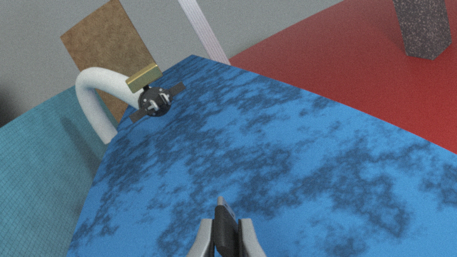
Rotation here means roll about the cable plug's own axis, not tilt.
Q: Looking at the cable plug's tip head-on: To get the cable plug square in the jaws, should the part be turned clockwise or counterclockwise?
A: Counterclockwise
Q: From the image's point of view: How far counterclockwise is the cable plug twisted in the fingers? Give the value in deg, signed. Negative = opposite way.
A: 28
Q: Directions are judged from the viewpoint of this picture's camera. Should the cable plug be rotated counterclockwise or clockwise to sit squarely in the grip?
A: Clockwise
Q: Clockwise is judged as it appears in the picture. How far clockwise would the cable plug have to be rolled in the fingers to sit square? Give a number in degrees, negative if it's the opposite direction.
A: 28
